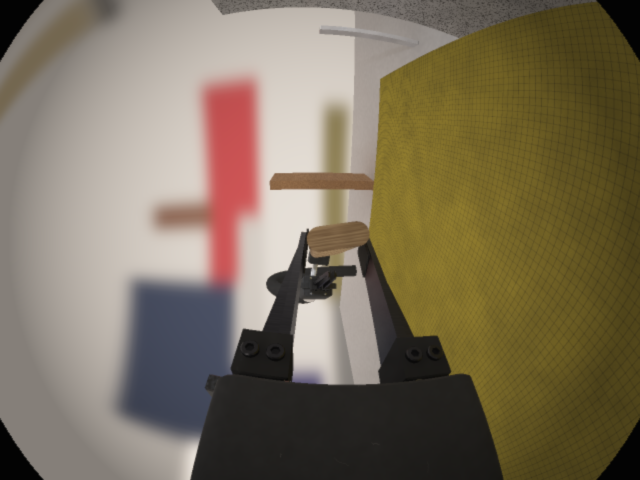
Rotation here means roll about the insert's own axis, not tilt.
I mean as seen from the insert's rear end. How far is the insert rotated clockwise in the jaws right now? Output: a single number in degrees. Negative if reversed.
-13
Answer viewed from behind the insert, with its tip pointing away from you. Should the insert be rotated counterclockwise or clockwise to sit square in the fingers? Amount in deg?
Clockwise, 13°
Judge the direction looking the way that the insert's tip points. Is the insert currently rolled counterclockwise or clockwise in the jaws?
Counterclockwise
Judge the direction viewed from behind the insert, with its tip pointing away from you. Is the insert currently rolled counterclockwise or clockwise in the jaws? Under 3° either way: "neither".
Counterclockwise
